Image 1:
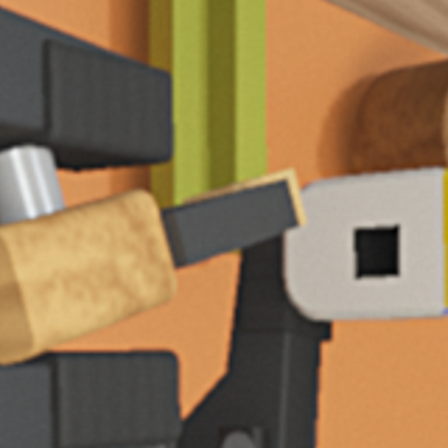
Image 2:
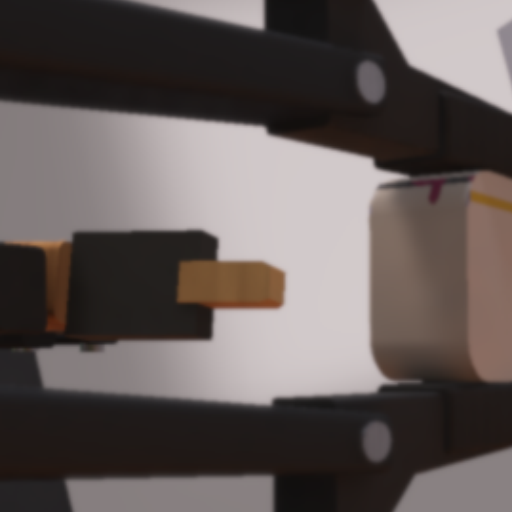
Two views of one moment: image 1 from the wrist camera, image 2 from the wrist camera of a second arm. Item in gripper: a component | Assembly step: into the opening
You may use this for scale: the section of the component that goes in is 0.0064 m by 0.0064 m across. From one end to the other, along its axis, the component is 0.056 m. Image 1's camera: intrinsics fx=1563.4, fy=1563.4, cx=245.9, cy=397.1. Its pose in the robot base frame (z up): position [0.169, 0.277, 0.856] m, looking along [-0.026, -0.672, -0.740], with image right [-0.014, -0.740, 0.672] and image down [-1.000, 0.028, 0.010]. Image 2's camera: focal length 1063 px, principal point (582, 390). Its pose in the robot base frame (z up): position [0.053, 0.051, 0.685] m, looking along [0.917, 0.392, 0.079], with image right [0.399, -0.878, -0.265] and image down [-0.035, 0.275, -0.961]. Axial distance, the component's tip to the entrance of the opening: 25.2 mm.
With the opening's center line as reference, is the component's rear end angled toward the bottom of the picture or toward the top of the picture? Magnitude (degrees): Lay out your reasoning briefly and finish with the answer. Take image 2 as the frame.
Tip at (277, 285)
30 mm back along its center line: (103, 286)
If it were straight, that would be at (133, 291)
The difference has a component of 6.2 px toward the top of the picture
At about 6.15 px/mm, that's 6.2 / 6.15 = 1.0 mm
Its rear end leans asin(1.0 / 30) = 2° that way, so its tip points toward the bottom of the picture
So: up, 2°
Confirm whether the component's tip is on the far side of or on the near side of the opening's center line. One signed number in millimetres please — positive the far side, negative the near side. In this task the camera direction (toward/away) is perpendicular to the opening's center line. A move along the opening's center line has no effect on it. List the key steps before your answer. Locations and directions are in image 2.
Image 2: tip at (277, 285), opening at (398, 281)
Image 1: tip at (280, 200), opening at (376, 252)
Let g be the gap along the axis, d the offset away from image 2's camera, and s the offset downward in image 2
s ≈ -0.2 mm
In image 2 it looks 18.6 mm out along the axis: 0.84 g - 0.55 d = 18.6
In image 1 it looks -4.7 mm across the axis (down is positive): -1.0 d + 0.06 s = -4.7
Solving: g = 25.2 mm, d = 4.7 mm
So: 4.7
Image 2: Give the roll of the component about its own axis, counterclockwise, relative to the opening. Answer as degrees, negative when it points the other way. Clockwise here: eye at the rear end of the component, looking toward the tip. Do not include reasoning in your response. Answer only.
7
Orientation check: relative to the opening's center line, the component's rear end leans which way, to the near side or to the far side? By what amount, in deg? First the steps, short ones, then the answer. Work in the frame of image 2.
Tip at (277, 285)
30 mm back along its center line: (103, 286)
If it were straight, that would be at (133, 291)
The difference has a component of 33.5 px to the near side
At about 4.85 px/mm, that's 33.5 / 4.85 = 6.9 mm
Its rear end leans asin(6.9 / 30) = 13° that way, so its tip points to the far side
So: near side, 13°
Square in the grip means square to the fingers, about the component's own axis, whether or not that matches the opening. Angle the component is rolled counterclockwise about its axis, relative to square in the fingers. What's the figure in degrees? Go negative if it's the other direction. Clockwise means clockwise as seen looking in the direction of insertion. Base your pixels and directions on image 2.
8
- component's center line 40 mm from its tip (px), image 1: (76, 267)
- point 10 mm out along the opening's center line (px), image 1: (339, 248)
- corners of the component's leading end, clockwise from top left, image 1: (256, 183), (294, 173), (305, 217), (267, 226)
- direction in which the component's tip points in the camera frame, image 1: [0.49, -0.26, 0.83]
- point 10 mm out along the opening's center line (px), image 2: (340, 283)
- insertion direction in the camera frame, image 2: [0.92, 0.00, -0.40]
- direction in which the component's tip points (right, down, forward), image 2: [0.98, 0.01, -0.17]
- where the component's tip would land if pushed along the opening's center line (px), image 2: (416, 279)
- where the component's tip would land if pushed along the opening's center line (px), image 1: (380, 215)
